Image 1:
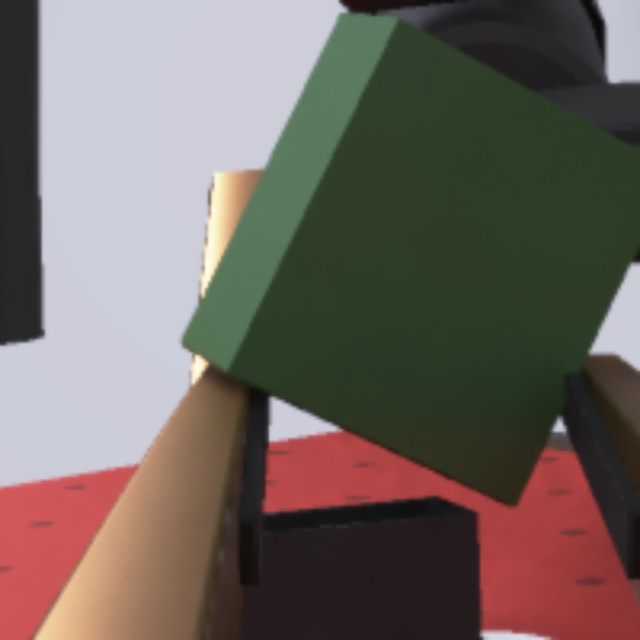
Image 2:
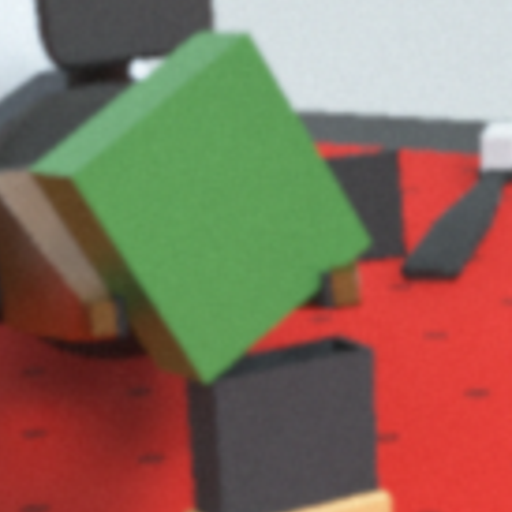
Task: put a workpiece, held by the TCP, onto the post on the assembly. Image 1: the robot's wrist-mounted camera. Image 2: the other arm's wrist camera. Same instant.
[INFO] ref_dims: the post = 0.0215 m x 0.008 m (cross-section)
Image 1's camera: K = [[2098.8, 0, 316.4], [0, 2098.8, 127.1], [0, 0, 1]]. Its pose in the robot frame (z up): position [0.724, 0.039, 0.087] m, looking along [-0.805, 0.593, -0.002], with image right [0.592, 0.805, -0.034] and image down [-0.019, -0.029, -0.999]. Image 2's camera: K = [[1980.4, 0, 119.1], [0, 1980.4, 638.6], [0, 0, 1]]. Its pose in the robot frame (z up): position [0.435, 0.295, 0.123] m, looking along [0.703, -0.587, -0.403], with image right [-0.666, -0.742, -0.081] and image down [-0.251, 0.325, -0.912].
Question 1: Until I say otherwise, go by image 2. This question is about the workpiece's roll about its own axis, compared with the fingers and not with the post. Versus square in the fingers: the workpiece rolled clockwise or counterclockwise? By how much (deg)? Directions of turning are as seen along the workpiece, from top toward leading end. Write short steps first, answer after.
Across its leading end, its midline runs from (183, 378) to (345, 240)
Square in the fingers, that would run from (171, 367) to (360, 248)
So it's rolled about 22° counterclockwise
Answer: 22 deg counterclockwise

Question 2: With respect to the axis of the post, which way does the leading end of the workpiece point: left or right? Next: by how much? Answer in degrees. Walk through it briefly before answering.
Leading end at (265, 308)
20 mm back along its center line: (177, 167)
If it were straight, that would be at (256, 134)
The difference has a component of 80.1 px left
At about 8.92 px/mm, that's 80.1 / 8.92 = 9.0 mm
Its top leans asin(9.0 / 20) = 27° that way, so its leading end points right
Answer: 27 deg right

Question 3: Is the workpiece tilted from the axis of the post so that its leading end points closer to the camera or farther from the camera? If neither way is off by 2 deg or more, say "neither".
farther

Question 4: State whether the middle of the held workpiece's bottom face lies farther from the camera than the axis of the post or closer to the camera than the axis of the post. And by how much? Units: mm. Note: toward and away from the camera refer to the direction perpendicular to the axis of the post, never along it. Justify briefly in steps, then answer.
Image 2: leading end at (265, 308), post at (279, 356)
Image 1: leading end at (345, 426), post at (326, 517)
Let g be the gap along the axis, d the offset away from image 2's camera, and s the offset to the right in image 2
s ≈ -1.4 mm
In image 2 it looks 5.7 mm out along the axis: 0.96 g + 0.28 d = 5.7
In image 1 it looks 6.7 mm out along the axis: 0.98 g - 0.18 d + 0.03 s = 6.7
Solving: g = 6.5 mm, d = -2.0 mm
Answer: 2.0 mm closer
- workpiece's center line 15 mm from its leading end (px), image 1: (430, 249)
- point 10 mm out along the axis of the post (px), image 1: (321, 384)
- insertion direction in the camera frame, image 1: [0.03, 1.00, 0.00]
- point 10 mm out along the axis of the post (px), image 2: (275, 273)
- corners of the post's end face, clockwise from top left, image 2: (183, 366), (339, 333), (374, 347), (214, 381)
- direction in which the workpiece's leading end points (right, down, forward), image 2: [0.53, 0.72, 0.46]
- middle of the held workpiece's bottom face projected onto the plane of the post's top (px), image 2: (267, 362)
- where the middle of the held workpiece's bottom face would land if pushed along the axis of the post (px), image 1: (348, 511)

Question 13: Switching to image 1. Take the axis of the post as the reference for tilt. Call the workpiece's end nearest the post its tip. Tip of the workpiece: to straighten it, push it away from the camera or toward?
Away

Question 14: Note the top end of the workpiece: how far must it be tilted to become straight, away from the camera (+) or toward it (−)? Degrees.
-5°
